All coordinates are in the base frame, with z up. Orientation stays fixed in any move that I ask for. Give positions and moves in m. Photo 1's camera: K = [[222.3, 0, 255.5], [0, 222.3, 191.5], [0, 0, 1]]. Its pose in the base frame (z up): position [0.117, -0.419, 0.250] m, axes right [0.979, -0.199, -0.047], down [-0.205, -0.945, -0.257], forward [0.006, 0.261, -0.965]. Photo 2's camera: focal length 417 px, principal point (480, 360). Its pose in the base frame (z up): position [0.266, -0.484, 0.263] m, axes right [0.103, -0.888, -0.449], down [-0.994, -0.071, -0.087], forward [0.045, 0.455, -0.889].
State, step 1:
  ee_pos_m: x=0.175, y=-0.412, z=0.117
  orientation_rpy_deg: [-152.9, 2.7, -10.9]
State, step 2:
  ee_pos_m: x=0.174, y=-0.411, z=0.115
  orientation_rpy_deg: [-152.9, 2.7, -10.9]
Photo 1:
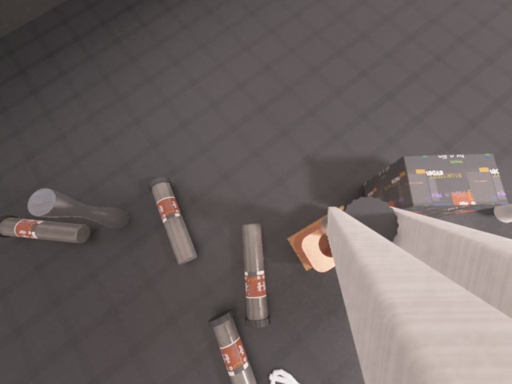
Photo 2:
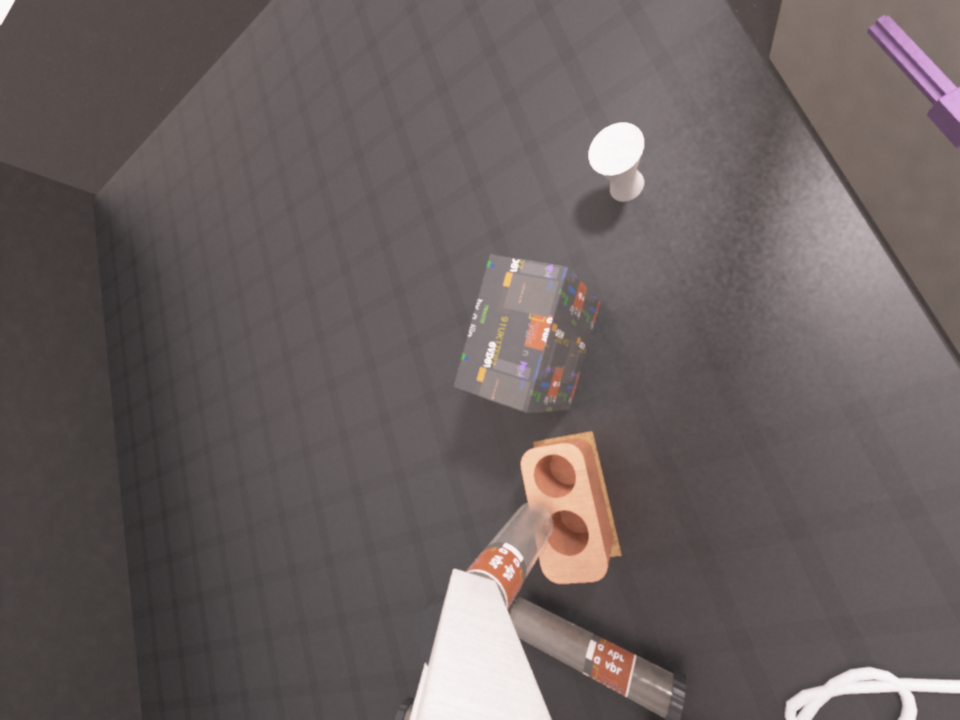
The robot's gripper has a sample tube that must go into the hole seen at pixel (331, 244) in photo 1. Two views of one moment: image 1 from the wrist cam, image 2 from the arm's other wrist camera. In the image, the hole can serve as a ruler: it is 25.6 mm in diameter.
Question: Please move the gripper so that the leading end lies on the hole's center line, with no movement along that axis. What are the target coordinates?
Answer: x=0.170, y=-0.429, z=0.113

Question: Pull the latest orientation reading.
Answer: [-152.9, 2.7, -10.9]

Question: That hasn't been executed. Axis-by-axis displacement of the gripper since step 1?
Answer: x=-0.001, y=0.001, z=-0.002
